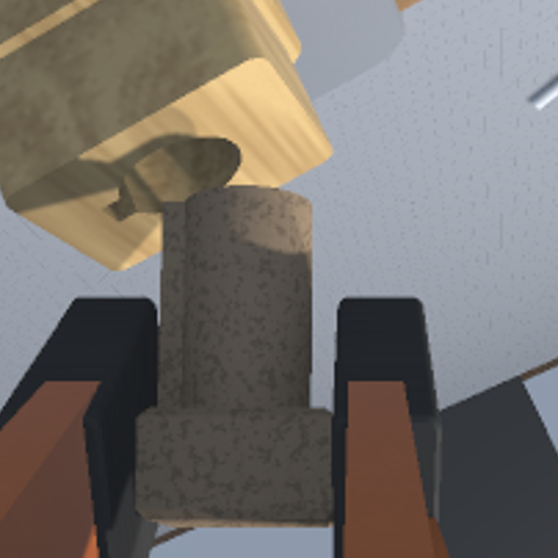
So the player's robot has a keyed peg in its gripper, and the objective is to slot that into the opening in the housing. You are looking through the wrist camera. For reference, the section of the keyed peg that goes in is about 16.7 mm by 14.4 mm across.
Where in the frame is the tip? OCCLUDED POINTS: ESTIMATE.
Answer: (249,206)
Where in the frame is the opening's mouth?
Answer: (181,176)
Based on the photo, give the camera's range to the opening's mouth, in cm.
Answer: 14.2 cm
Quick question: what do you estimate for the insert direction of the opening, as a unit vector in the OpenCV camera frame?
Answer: [-0.39, -0.89, 0.25]
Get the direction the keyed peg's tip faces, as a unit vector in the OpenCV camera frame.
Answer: [0.00, -0.99, 0.14]
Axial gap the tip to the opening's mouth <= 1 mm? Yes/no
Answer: no
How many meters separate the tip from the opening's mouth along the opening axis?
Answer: 0.0093 m
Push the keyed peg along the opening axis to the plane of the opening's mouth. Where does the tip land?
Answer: (219,139)
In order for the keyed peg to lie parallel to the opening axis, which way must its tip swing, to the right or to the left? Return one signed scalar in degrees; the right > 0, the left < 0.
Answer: -23
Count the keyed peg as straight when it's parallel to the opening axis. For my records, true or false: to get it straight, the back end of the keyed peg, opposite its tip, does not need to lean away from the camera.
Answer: True
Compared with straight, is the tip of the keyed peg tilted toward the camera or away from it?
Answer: The tip is tilted 7° toward the camera.
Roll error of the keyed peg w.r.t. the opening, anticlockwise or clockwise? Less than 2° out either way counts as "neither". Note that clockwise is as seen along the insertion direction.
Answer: clockwise
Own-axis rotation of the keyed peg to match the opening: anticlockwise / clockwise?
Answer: anticlockwise
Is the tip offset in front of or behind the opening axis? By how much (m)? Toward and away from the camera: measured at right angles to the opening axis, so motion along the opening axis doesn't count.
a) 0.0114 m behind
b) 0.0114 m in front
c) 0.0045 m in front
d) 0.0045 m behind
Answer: c
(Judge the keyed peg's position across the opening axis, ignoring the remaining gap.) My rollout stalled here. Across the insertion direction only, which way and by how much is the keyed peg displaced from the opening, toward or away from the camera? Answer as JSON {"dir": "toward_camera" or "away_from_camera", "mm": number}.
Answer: {"dir": "toward_camera", "mm": 4.5}
